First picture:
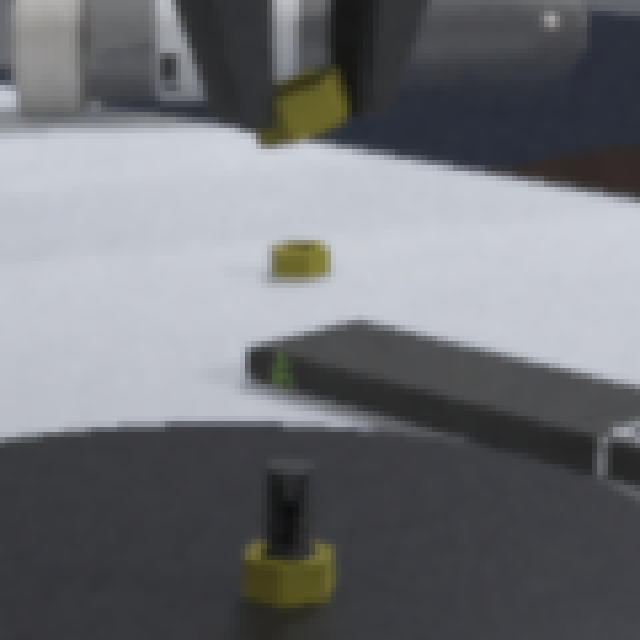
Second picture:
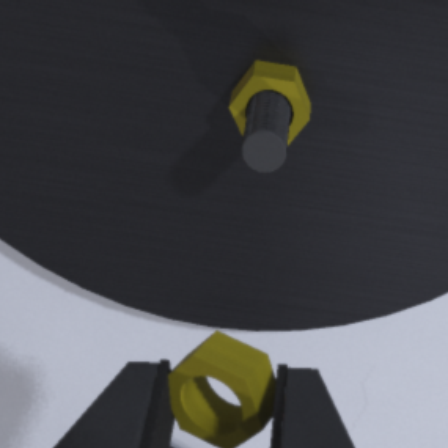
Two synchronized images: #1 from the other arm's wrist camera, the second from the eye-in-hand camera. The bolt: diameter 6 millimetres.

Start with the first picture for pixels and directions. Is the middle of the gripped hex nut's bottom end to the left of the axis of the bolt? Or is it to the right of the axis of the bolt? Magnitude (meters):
0.0014 m right
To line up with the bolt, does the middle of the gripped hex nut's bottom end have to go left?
yes
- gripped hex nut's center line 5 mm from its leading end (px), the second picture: (211, 405)
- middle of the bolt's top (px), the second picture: (263, 152)
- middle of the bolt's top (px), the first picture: (289, 464)
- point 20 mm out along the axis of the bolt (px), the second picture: (250, 240)
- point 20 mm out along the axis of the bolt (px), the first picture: (291, 297)
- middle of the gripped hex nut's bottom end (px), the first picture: (306, 129)
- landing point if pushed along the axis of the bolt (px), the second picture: (263, 174)
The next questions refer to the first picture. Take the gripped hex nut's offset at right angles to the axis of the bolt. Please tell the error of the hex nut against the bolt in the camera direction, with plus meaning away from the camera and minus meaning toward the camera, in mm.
-2.7 mm
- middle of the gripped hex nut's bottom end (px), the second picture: (235, 377)
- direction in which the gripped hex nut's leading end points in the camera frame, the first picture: [0.43, 0.85, 0.31]
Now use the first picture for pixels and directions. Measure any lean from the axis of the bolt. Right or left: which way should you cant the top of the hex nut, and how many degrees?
Right, 21.5 degrees
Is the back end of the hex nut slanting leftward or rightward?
It slants leftward.
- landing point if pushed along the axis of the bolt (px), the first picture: (301, 471)
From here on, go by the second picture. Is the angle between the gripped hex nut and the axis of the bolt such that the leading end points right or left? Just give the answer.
right
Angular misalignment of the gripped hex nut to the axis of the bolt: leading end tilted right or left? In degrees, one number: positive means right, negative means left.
+21.6
